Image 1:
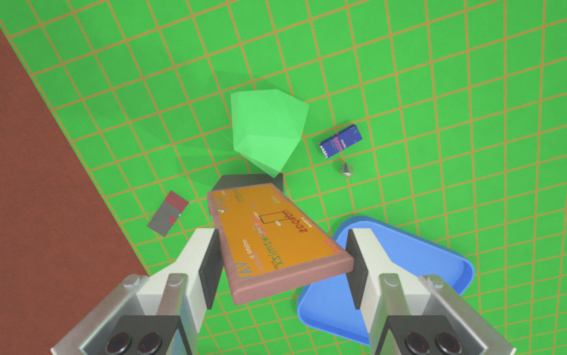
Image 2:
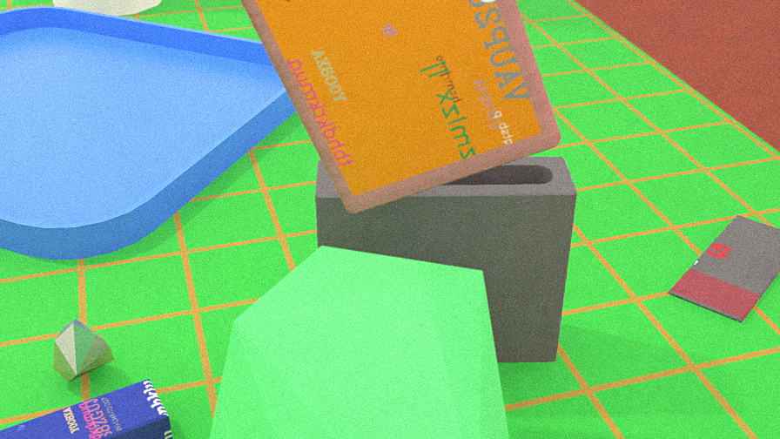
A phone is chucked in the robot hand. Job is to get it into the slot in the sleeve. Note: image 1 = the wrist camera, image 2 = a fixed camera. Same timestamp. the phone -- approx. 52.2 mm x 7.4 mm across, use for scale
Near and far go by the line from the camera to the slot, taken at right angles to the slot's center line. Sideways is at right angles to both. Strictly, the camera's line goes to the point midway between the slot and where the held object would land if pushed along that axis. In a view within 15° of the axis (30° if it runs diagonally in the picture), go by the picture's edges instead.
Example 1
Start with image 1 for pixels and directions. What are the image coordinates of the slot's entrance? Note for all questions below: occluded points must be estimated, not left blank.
(245, 204)
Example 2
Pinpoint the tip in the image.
(241, 190)
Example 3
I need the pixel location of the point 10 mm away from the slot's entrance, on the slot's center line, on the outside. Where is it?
(243, 210)
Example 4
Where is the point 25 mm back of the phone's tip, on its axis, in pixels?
(249, 202)
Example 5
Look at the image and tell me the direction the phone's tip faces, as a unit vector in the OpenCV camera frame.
[-0.37, -0.28, 0.89]
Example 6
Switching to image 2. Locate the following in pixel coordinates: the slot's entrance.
(444, 175)
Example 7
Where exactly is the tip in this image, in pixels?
(452, 174)
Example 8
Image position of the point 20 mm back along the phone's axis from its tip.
(421, 101)
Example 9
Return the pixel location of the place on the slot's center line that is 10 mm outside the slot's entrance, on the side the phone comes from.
(445, 139)
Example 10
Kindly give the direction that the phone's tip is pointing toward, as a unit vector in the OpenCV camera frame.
[0.37, 0.77, 0.52]
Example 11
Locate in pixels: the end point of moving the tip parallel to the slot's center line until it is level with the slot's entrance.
(450, 209)
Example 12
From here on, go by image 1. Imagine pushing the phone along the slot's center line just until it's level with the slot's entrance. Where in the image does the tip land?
(243, 186)
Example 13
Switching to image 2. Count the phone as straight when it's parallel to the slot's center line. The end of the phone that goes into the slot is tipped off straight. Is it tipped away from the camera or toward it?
away
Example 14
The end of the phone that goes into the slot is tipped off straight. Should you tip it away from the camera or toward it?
toward
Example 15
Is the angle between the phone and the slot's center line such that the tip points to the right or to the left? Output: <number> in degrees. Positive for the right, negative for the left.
+22
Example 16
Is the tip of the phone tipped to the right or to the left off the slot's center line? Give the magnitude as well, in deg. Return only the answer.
right, 22 deg
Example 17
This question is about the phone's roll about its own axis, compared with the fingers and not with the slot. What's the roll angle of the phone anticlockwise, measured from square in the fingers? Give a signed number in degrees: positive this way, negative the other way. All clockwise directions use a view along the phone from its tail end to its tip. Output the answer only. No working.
0
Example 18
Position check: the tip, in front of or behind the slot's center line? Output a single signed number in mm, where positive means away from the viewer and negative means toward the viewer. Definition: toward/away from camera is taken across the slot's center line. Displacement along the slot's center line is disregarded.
-16.2
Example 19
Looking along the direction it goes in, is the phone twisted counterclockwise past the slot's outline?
No.
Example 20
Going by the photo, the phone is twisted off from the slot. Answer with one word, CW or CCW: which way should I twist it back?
CCW
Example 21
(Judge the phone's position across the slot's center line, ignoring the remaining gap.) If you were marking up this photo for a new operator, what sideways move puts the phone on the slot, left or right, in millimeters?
Left, 1.9 mm
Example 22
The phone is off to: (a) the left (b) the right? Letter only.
b
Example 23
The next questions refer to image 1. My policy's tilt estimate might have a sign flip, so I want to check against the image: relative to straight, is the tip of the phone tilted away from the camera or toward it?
The tip is tilted away from the camera.
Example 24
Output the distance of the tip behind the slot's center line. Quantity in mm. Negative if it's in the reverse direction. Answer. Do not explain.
-14.7
